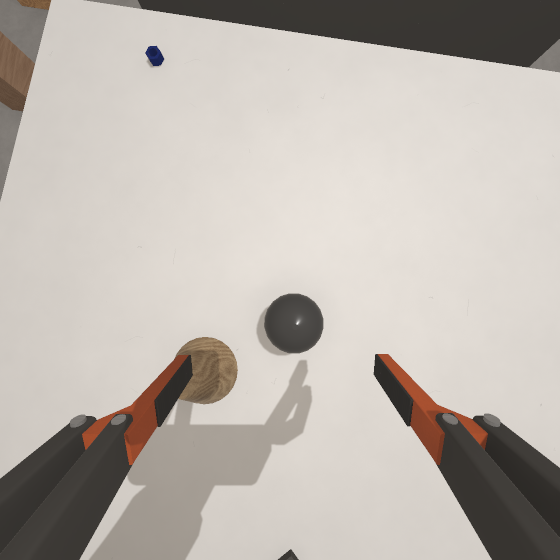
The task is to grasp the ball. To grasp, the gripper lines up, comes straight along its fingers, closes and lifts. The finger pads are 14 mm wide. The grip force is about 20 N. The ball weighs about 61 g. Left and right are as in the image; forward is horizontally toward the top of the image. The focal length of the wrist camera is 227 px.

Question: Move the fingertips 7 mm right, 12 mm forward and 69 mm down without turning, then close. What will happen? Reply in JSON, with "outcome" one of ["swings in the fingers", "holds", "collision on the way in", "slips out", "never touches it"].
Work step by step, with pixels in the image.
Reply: Open fingertips: (230, 327) and (350, 327)
Their height above the table: 49 mm
Way in: clear.
The fingers overlap it by 9 mm from their tips.
They meet a corner or a slope.
That's too steep for friction to hold.
Answer: {"outcome": "slips out"}
